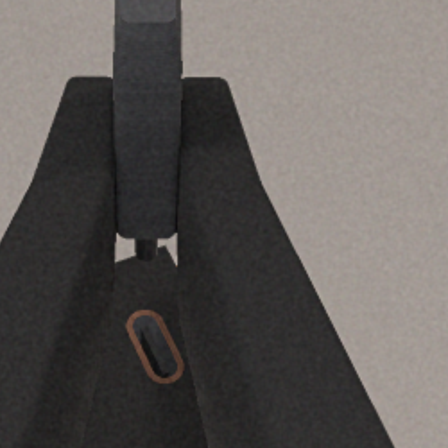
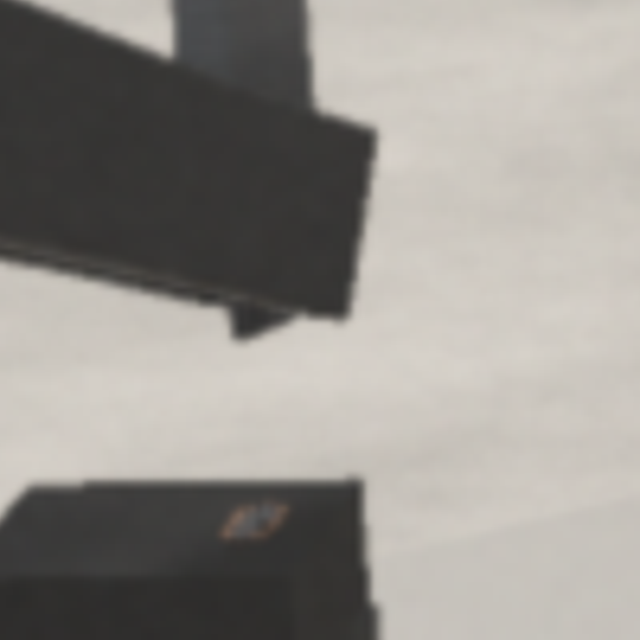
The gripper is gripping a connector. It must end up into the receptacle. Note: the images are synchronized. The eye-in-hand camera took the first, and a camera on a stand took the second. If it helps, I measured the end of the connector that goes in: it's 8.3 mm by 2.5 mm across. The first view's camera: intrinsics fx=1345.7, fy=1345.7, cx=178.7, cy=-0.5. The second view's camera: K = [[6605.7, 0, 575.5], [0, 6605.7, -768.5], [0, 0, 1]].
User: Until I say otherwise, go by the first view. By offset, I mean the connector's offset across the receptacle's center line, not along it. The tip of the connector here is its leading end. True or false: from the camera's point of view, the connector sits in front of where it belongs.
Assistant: False
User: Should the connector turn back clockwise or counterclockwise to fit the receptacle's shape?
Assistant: counterclockwise
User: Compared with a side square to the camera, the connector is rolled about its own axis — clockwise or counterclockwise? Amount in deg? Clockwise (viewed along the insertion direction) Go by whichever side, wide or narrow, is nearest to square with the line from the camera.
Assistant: 0°
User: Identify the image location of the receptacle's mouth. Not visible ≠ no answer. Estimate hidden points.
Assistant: (154,346)
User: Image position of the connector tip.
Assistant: (146,231)
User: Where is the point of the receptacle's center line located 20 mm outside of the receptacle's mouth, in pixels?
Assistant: (156,244)
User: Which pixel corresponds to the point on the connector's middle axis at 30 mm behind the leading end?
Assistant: (147,43)
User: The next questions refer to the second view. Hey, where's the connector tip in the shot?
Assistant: (264,330)
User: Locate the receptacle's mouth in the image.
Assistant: (254,521)
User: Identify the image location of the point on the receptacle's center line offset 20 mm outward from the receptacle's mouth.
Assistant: (237,297)
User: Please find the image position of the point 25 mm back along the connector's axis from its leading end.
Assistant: (243,50)
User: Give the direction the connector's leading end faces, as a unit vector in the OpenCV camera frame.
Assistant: [0.07, 0.99, 0.10]
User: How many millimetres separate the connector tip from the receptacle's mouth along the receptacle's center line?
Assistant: 16 mm
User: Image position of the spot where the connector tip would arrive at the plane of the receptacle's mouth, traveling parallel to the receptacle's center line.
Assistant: (277,505)
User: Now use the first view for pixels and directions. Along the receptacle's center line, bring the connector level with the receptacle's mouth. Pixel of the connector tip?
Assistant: (145,310)
